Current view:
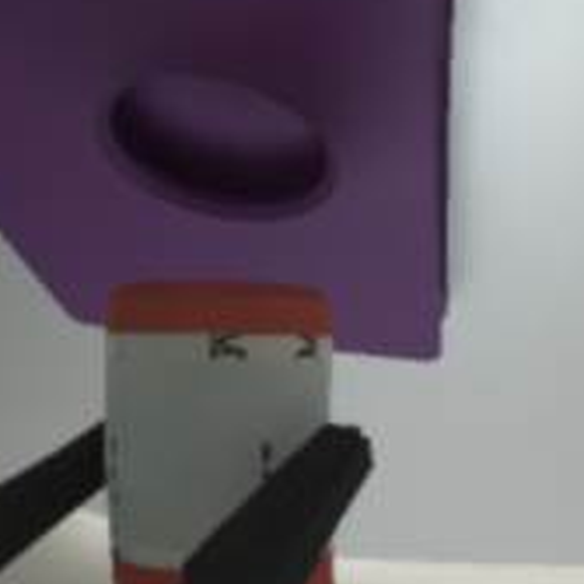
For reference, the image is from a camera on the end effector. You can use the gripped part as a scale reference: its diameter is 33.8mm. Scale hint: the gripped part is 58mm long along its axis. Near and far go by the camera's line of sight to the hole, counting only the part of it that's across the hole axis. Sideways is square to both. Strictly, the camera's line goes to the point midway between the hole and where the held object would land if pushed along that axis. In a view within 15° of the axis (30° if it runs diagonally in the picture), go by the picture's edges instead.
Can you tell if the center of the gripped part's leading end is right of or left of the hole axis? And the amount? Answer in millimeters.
right, 6.3 mm
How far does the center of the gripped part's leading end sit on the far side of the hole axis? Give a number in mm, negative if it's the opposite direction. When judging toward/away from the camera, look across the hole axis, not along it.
0.1
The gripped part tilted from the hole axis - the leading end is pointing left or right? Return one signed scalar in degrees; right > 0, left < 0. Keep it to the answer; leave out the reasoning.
-12
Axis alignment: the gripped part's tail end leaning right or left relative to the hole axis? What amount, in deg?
right, 12°
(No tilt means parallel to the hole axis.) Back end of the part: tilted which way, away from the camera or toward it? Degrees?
Away from the camera, 18°
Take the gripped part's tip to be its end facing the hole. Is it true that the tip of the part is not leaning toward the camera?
No
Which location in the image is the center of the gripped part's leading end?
(220, 287)
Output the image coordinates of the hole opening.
(213, 156)
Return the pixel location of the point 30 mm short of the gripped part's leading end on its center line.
(219, 498)
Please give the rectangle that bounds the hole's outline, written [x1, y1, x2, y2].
[105, 84, 325, 215]
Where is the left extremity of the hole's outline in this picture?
(105, 126)
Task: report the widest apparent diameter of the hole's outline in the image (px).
225 px
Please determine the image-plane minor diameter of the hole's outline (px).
120 px
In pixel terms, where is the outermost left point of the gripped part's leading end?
(121, 285)
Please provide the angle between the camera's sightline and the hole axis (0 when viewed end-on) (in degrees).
60°
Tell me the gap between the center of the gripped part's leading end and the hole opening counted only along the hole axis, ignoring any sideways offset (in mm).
20.2 mm
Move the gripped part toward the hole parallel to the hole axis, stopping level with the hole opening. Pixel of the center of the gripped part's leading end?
(251, 167)
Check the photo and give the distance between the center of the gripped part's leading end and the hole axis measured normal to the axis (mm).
6.3 mm
